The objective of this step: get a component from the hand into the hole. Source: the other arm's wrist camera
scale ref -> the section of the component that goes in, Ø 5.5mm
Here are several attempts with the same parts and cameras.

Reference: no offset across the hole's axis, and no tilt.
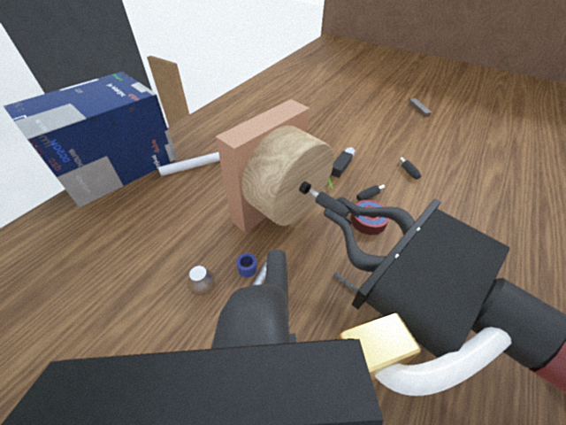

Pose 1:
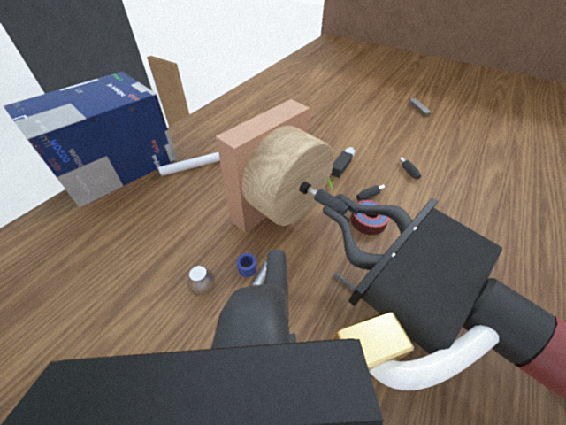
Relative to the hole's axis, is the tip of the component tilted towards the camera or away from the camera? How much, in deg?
2° towards

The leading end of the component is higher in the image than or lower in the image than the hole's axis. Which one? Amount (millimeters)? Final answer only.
1 mm higher

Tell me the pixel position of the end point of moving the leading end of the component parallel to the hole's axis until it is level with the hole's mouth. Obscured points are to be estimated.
(308, 188)

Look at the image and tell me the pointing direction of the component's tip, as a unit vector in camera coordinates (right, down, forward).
[-0.75, -0.50, 0.43]

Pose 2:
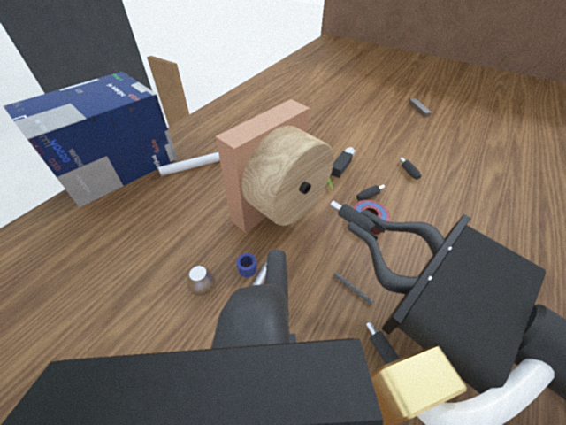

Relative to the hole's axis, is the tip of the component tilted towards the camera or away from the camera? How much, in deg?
0°

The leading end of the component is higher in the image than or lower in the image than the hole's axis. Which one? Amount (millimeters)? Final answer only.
1 mm higher

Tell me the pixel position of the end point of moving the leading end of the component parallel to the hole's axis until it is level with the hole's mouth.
(307, 187)

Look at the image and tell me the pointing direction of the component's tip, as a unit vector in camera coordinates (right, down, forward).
[-0.72, -0.52, 0.45]

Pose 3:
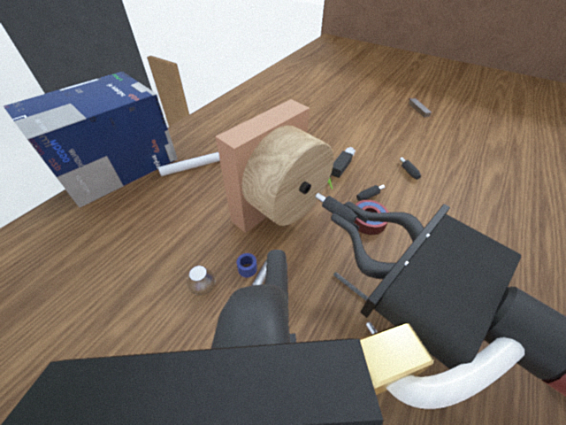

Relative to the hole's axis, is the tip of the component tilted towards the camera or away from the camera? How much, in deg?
0°

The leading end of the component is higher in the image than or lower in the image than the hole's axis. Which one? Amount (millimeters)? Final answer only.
0 mm

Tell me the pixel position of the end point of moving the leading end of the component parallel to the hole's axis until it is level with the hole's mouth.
(307, 189)

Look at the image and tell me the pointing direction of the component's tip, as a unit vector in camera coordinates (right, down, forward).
[-0.72, -0.53, 0.45]

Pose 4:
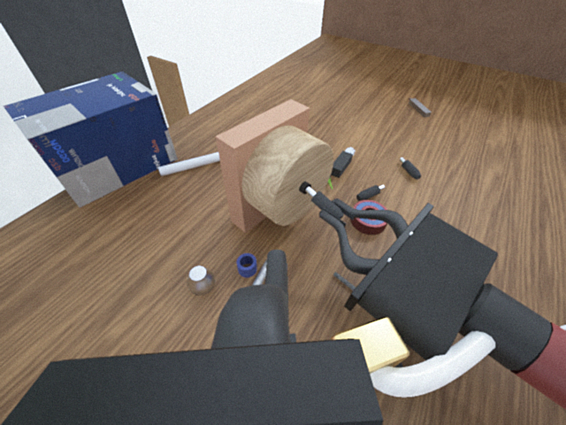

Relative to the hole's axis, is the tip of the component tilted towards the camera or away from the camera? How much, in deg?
8° towards

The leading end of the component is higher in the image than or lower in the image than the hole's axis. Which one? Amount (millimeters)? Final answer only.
0 mm

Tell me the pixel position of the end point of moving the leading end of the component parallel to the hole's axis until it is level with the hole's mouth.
(306, 188)

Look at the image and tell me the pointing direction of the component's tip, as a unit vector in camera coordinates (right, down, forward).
[-0.69, -0.66, 0.30]

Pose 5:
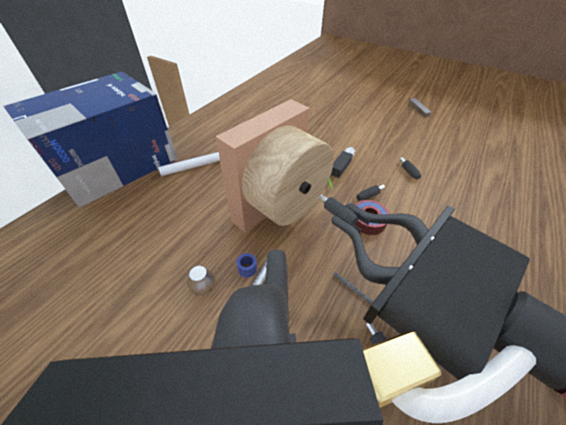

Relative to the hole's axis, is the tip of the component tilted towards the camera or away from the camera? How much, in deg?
11° away

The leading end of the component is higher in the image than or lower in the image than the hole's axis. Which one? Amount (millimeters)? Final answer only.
1 mm higher

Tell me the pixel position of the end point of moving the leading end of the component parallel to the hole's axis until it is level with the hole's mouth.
(307, 188)

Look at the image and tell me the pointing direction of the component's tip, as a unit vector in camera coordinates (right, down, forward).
[-0.60, -0.52, 0.61]

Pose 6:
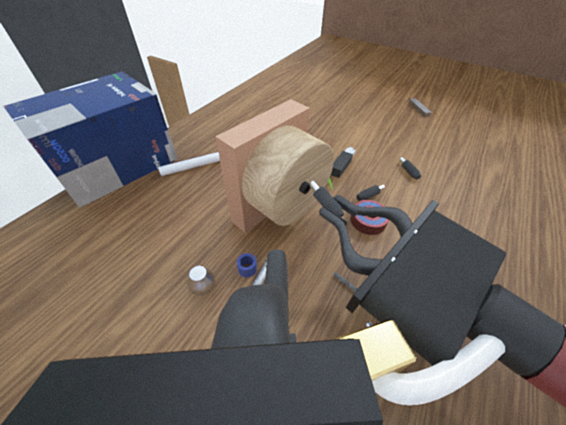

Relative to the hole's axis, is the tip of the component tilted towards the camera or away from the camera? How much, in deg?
0°

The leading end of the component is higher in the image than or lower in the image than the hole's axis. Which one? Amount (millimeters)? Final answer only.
7 mm higher

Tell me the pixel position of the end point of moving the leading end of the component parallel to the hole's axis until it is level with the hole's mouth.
(308, 180)

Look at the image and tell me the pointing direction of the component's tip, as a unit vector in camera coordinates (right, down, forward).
[-0.55, -0.73, 0.40]

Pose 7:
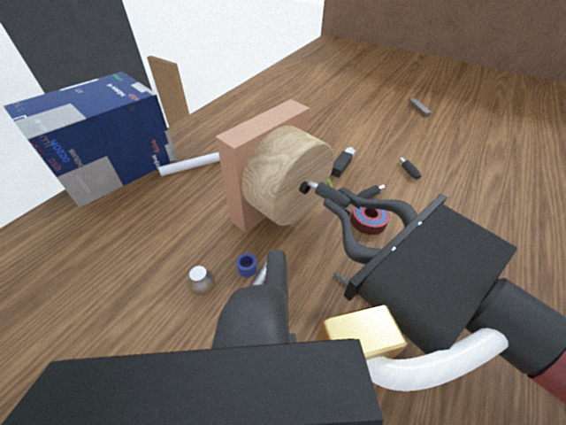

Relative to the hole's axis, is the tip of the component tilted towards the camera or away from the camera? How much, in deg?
2° towards

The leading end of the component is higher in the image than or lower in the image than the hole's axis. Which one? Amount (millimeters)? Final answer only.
6 mm higher

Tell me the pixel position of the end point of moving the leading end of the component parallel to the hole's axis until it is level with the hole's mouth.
(307, 181)

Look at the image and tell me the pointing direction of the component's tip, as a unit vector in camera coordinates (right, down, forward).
[-0.76, -0.49, 0.43]
